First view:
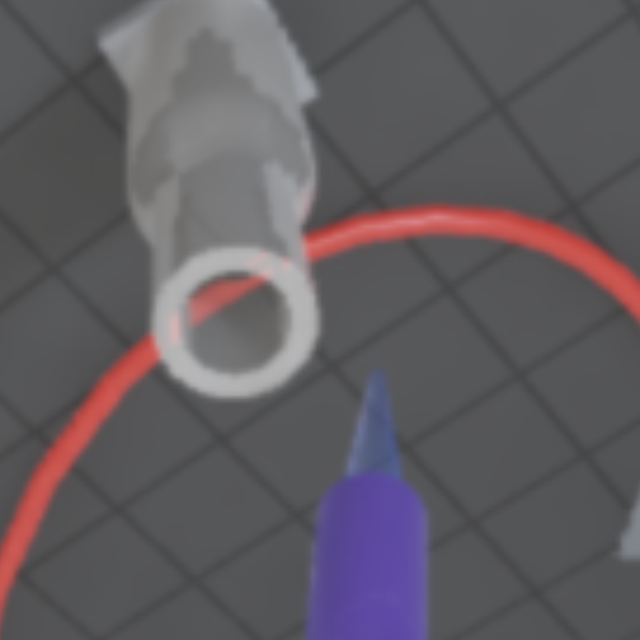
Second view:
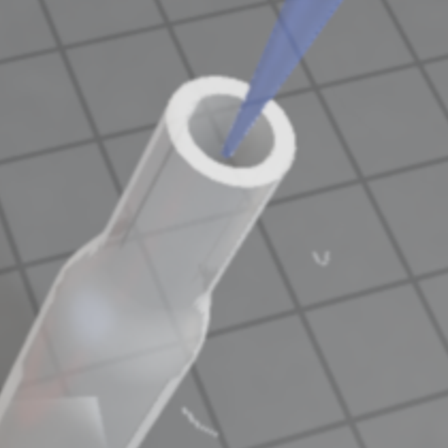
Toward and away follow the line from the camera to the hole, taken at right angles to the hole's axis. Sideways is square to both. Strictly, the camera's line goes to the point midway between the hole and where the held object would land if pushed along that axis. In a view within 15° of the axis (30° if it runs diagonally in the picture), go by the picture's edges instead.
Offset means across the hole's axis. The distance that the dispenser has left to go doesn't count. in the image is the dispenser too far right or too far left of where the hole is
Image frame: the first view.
too far right
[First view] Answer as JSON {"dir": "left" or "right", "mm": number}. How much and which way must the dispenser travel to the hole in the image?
{"dir": "left", "mm": 14.8}
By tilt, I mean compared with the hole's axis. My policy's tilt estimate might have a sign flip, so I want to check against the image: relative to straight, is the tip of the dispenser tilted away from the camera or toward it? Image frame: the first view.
The tip is tilted away from the camera.
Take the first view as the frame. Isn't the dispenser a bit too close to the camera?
No
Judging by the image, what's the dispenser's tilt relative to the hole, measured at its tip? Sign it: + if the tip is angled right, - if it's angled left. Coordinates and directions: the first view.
7°
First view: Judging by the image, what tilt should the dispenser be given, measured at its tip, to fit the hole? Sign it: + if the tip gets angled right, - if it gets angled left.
-7°
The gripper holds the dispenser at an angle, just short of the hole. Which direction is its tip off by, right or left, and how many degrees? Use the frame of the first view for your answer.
Right, 7 degrees
